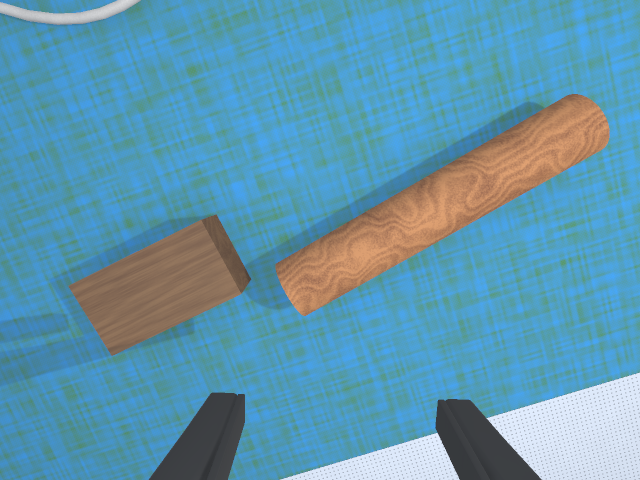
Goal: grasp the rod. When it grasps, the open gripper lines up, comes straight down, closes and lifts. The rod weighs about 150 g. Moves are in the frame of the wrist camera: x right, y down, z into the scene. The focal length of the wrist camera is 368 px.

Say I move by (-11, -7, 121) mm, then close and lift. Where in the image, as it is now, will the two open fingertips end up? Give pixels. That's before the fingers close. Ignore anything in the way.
(266, 312) and (361, 315)

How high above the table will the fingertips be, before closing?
26 mm

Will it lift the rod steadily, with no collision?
No
